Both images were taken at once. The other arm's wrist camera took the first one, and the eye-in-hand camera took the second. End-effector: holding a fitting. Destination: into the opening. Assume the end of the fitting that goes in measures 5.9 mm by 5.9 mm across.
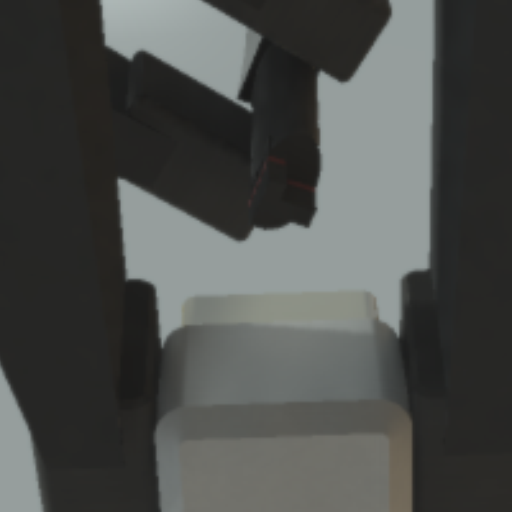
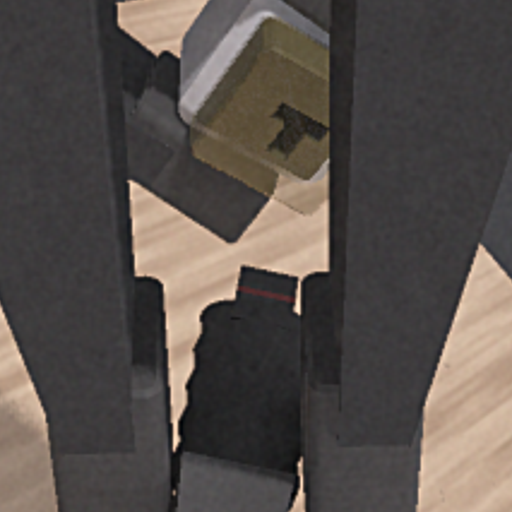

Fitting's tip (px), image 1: (286, 211)
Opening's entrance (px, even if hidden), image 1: (281, 376)
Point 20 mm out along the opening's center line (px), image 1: (278, 278)
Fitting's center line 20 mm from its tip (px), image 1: (284, 115)
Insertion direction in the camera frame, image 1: [0.03, 0.56, -0.83]
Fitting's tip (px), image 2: (265, 292)
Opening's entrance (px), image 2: (290, 136)
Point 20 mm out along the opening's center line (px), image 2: (295, 246)
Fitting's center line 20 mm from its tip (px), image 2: (244, 420)
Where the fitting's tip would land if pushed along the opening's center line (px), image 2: (261, 129)
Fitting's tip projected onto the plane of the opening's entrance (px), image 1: (292, 344)
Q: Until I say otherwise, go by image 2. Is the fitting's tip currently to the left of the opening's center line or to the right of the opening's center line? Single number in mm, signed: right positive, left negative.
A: -3.2
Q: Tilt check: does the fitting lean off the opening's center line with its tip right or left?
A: Right
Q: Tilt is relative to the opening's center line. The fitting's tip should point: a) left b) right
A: a
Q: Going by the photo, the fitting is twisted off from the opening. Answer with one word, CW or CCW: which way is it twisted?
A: CCW
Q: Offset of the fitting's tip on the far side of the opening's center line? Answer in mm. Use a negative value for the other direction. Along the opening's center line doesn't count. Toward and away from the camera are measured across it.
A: -1.0
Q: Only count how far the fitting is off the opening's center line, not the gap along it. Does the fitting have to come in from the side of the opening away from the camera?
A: No
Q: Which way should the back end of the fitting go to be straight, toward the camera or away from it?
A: Away from the camera, by 3°.
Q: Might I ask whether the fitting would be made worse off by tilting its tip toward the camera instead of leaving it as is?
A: No
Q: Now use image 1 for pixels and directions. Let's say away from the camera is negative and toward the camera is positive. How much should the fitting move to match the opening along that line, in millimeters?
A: -3.2 mm
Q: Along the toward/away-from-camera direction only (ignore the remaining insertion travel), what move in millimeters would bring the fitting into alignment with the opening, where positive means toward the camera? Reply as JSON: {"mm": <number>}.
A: {"mm": -3.2}
